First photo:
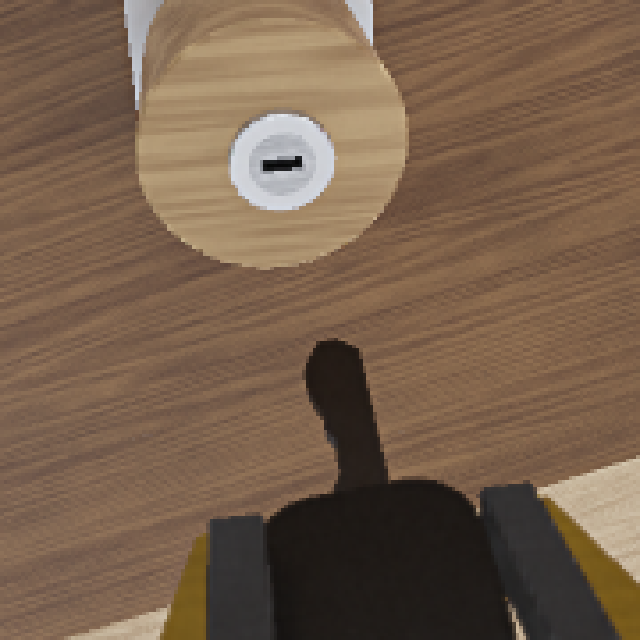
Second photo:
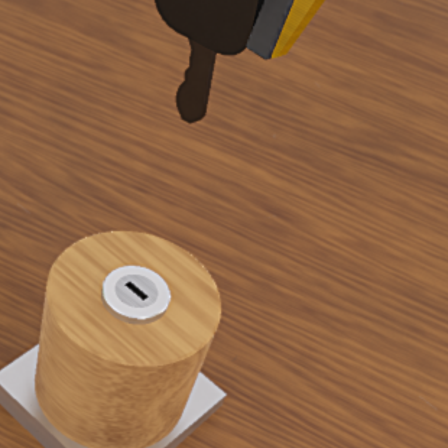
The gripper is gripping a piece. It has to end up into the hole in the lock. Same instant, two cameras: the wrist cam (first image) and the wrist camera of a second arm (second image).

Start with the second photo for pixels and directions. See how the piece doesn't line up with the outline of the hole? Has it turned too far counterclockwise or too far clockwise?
counterclockwise
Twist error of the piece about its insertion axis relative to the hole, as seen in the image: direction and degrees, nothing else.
counterclockwise 7°
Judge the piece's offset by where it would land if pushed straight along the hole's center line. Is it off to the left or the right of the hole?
right
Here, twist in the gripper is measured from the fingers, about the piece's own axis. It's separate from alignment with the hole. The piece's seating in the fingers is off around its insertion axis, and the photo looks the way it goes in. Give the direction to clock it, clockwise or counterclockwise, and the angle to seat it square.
clockwise, 7°
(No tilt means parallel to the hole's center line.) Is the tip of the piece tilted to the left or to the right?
The tip is tilted to the right.
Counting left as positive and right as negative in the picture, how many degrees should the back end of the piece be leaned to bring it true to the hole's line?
-5°
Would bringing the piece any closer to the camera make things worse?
No
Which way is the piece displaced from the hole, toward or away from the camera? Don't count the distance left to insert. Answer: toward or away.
away
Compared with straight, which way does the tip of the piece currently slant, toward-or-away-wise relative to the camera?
Away from the camera
